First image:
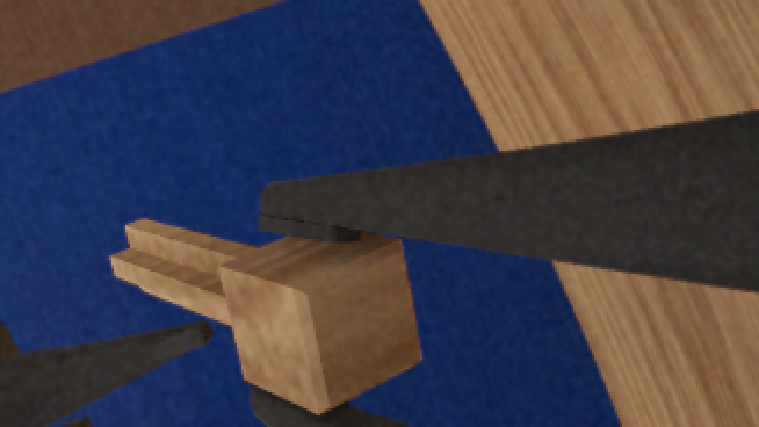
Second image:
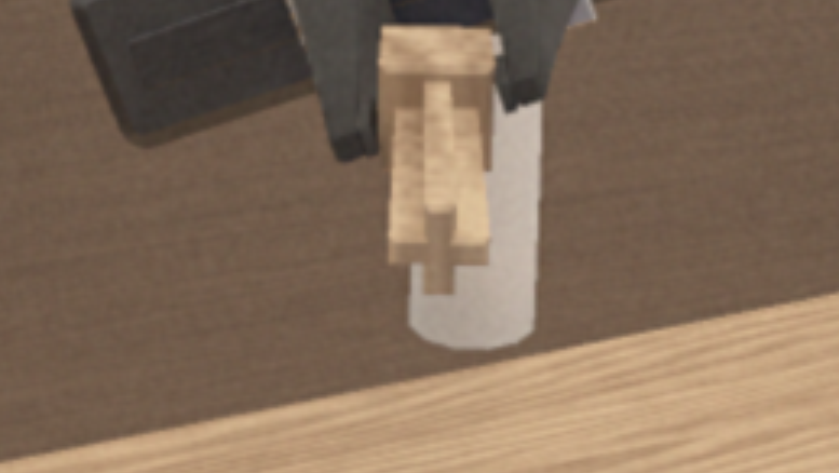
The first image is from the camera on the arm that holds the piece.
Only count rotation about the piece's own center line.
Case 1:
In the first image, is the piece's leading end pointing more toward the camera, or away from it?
away

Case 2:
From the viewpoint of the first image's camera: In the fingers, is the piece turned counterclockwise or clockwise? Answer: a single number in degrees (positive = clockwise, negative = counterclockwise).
-19
